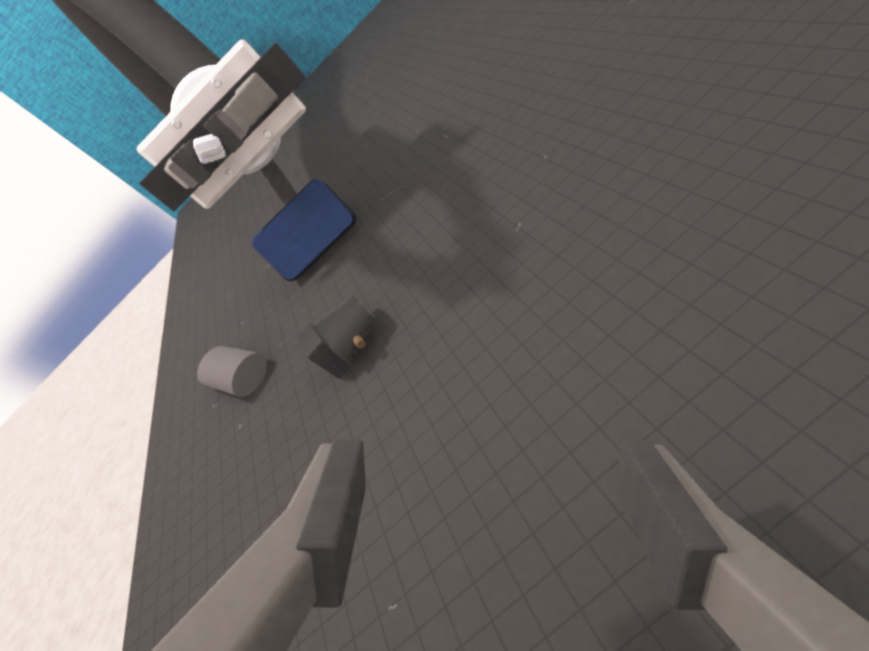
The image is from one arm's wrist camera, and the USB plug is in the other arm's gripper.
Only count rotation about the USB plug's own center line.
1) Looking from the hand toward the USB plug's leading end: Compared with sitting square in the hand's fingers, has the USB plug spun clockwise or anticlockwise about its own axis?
anticlockwise

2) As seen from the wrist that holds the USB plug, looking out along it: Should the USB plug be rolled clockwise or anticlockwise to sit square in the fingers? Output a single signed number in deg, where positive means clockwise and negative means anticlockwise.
26.0

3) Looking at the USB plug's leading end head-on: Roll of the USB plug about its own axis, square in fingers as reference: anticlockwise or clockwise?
clockwise
